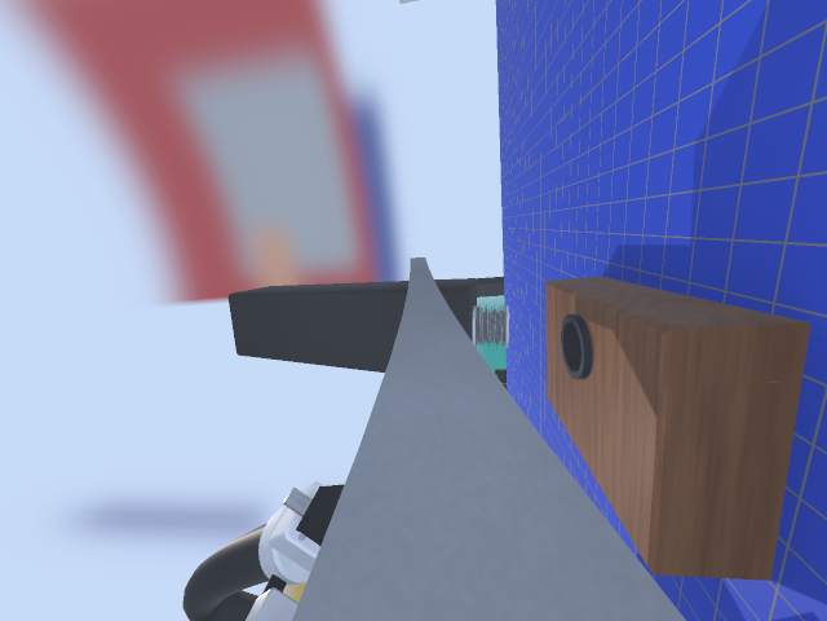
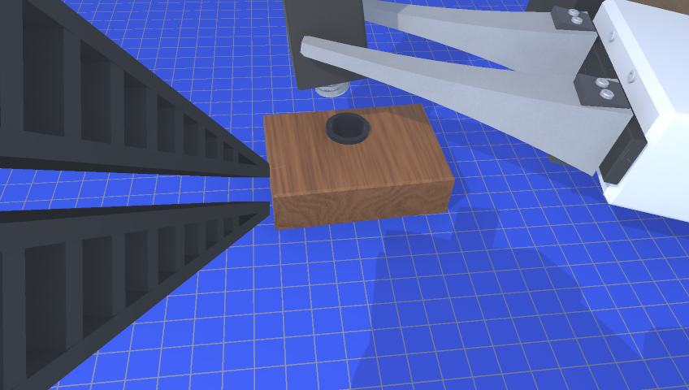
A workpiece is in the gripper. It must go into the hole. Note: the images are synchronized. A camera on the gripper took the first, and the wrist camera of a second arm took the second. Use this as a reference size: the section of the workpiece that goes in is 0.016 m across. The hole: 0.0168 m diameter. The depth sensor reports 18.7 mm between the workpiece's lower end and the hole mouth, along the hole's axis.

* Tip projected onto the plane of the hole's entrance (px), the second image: (331,119)
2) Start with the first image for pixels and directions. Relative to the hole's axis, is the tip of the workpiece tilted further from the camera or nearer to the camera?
Nearer
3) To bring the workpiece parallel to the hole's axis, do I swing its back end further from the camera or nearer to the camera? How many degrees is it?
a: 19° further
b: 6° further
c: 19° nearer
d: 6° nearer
d
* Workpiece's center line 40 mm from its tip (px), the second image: (321,6)
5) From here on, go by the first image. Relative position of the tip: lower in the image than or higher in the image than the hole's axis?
Higher
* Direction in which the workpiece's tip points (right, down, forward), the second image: [0.09, 0.70, 0.71]
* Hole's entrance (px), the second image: (347,126)
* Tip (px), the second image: (332,88)
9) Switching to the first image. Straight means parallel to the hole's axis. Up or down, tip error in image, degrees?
Down 6°
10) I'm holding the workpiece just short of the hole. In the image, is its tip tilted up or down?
Down
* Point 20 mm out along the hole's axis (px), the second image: (349,92)
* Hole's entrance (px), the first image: (571,346)
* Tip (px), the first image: (508,327)
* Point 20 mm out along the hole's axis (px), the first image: (508,349)
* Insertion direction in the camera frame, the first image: [0.99, -0.06, -0.14]
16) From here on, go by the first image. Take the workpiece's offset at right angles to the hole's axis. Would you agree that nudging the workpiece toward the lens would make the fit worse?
No
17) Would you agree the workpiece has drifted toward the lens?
No
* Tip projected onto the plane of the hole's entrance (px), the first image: (564,324)
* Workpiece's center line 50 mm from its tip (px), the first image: (377,322)
